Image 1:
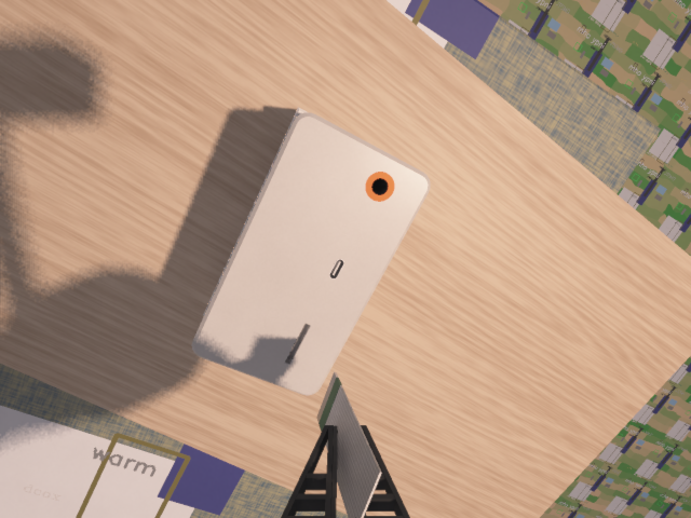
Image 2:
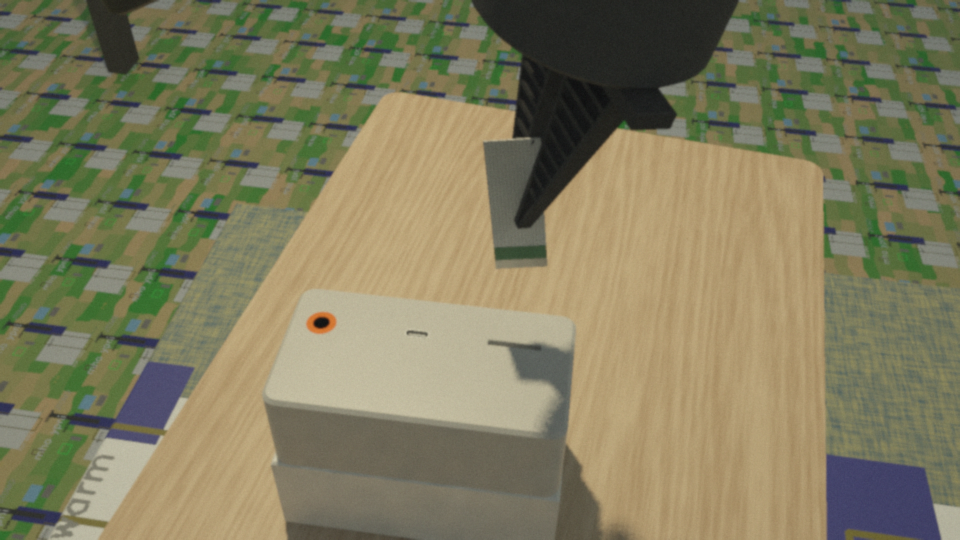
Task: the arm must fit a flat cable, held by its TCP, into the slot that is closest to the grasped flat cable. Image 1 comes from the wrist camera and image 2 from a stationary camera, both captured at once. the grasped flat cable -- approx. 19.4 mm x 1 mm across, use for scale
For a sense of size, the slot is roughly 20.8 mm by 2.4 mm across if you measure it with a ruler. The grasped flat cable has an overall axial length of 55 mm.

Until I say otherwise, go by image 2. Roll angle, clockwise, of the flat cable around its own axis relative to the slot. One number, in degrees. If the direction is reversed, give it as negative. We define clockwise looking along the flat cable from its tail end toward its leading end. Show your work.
Across its leading end, its midline runs from (495, 268) to (547, 265)
Matched to the slot, that would run from (495, 266) to (547, 267)
So it's rolled about 6° anticlockwise
=> -6

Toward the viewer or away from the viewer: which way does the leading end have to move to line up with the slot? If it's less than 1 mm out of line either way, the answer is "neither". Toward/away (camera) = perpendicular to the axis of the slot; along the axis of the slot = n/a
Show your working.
Image 2: leading end at (521, 266), slot at (514, 345)
Image 1: leading end at (326, 394), slot at (297, 344)
Let g be the gap along the axis, d the offset away from image 2's camera, and s the offset to the right in image 2
s ≈ 0.7 mm
In image 2 it looks 29.2 mm out along the axis: 0.66 g + 0.75 d = 29.2
In image 1 it looks 10.4 mm across the axis (right is positive): 0.92 d - 0.4 s = 10.4
Solving: g = 31.1 mm, d = 11.6 mm
=> Toward

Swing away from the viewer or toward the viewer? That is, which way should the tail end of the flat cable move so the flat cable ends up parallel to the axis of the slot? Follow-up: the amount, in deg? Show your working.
Leading end at (521, 266)
50 mm back along its center line: (512, 151)
If it were straight, that would be at (529, 158)
The difference has a component of 7.4 px away from the viewer
At about 1.77 px/mm, that's 7.4 / 1.77 = 4.2 mm
Its tail end leans asin(4.2 / 50) = 5° that way, so its leading end points toward the viewer
=> Toward, 5°

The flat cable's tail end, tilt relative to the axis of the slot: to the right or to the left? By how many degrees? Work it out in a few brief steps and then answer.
Leading end at (521, 266)
50 mm back along its center line: (512, 151)
If it were straight, that would be at (529, 158)
The difference has a component of 17.1 px to the left
At about 2.97 px/mm, that's 17.1 / 2.97 = 5.8 mm
Its tail end leans asin(5.8 / 50) = 7° that way, so its leading end points to the right
=> Left, 7°

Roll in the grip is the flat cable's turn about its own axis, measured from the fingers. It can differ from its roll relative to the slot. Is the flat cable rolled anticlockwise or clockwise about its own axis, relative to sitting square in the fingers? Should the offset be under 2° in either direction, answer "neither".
Clockwise

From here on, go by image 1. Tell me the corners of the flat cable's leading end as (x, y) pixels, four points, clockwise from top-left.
(333, 371), (336, 372), (319, 417), (316, 417)

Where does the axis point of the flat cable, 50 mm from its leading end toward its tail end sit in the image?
(362, 491)

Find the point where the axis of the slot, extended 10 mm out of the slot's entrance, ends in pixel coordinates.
(297, 355)

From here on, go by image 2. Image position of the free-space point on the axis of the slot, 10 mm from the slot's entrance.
(515, 327)

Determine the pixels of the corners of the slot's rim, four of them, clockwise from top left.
(488, 339), (541, 345), (540, 350), (487, 344)

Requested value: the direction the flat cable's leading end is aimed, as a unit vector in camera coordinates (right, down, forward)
[0.09, 0.78, 0.62]

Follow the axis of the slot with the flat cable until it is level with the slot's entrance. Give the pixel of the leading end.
(517, 323)

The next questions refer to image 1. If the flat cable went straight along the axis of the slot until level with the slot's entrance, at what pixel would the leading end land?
(321, 353)
